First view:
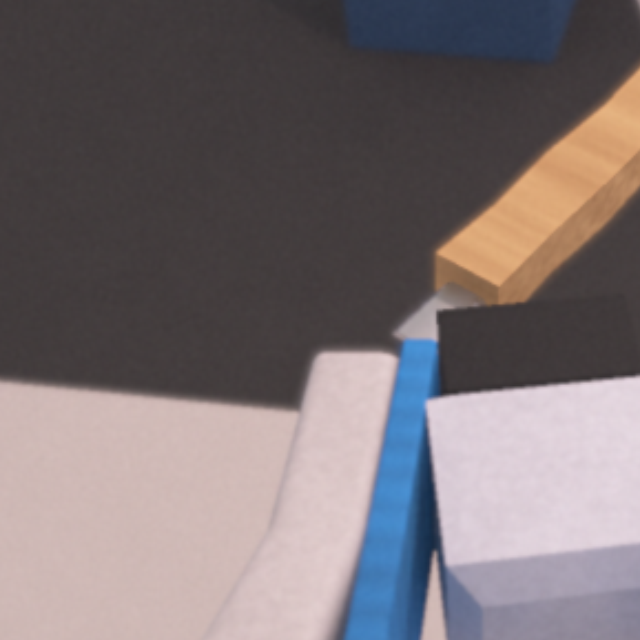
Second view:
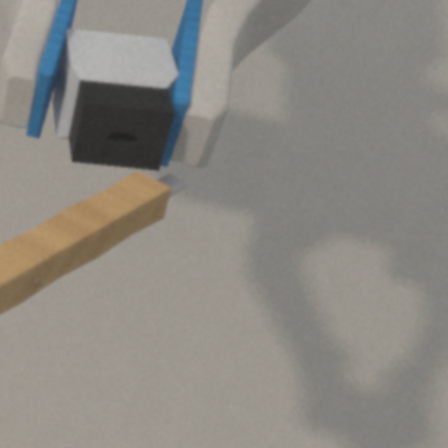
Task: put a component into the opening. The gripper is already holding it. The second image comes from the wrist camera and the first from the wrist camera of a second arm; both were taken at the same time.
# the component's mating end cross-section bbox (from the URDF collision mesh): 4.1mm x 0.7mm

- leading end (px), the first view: (412, 343)
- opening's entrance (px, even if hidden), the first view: (530, 349)
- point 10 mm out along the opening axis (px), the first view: (512, 253)
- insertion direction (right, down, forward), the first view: [0.19, 0.70, -0.69]
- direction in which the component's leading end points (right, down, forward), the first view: [-0.52, 0.57, -0.64]
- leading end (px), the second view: (176, 179)
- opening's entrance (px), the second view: (122, 138)
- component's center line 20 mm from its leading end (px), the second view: (90, 228)
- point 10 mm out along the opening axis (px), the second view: (129, 174)
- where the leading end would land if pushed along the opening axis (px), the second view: (172, 162)
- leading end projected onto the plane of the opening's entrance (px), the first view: (418, 391)

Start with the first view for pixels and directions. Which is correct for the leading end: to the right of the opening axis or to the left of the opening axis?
left

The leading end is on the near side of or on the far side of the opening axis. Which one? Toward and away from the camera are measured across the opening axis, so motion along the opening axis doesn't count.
far side

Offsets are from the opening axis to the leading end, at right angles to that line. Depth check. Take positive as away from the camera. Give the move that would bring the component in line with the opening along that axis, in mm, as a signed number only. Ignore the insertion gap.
-2

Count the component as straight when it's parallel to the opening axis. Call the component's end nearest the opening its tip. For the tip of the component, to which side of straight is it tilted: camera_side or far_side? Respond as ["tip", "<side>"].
["tip", "camera_side"]

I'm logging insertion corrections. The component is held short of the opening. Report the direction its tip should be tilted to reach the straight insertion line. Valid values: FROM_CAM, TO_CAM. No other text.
FROM_CAM
